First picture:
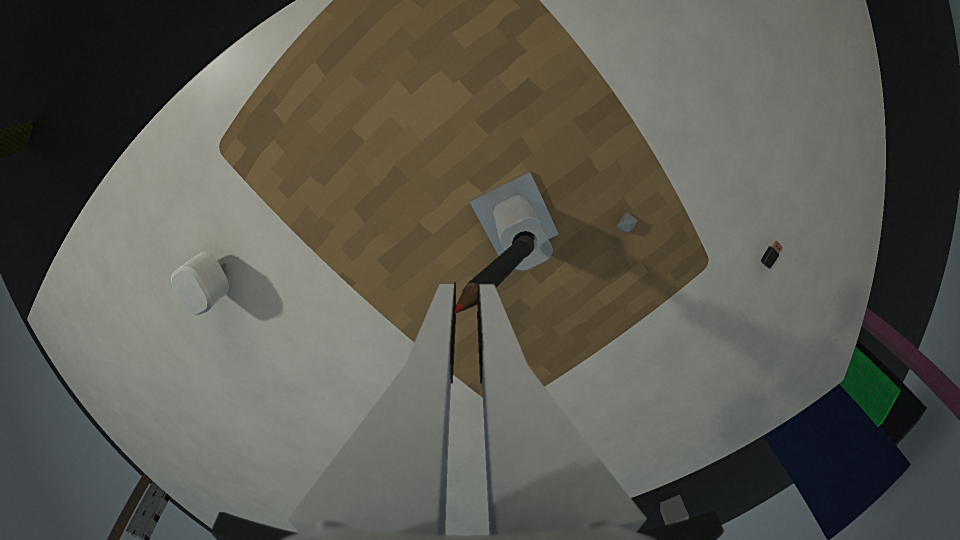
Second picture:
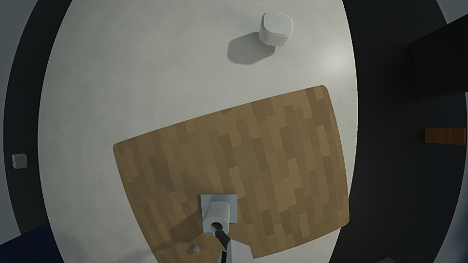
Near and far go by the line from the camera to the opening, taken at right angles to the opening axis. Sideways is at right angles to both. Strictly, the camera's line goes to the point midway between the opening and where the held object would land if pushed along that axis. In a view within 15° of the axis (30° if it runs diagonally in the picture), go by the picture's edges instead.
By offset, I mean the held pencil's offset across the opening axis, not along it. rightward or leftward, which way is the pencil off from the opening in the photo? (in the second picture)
rightward
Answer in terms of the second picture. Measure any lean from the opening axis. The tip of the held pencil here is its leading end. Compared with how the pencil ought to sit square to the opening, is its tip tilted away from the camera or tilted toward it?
Away from the camera
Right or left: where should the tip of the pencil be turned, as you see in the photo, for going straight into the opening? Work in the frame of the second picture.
right
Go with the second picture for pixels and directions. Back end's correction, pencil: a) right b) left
b
